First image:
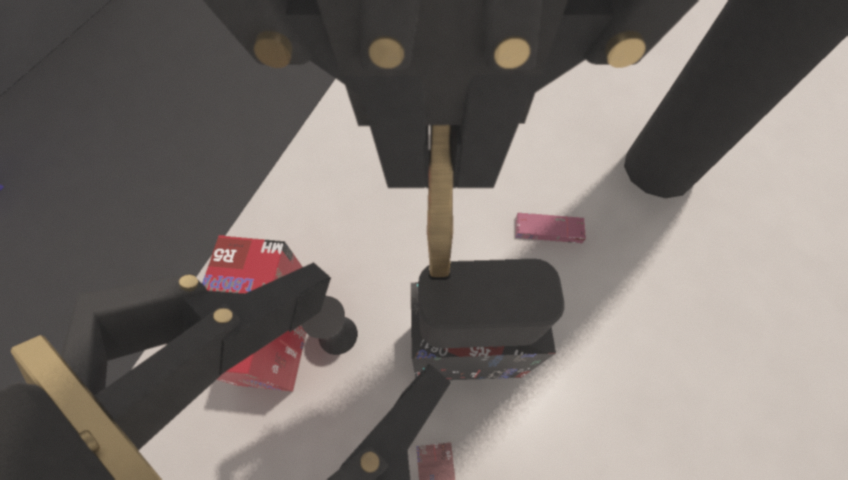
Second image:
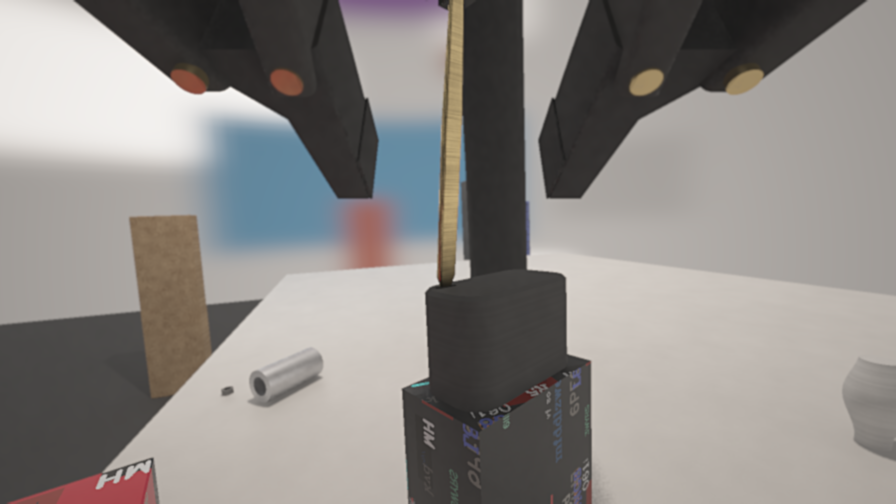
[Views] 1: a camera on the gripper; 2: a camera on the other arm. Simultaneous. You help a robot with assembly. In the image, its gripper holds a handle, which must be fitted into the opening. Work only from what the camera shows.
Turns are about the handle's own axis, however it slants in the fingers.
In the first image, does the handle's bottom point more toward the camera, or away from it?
away
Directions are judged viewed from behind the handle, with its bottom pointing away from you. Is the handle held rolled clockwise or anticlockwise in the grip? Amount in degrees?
0°
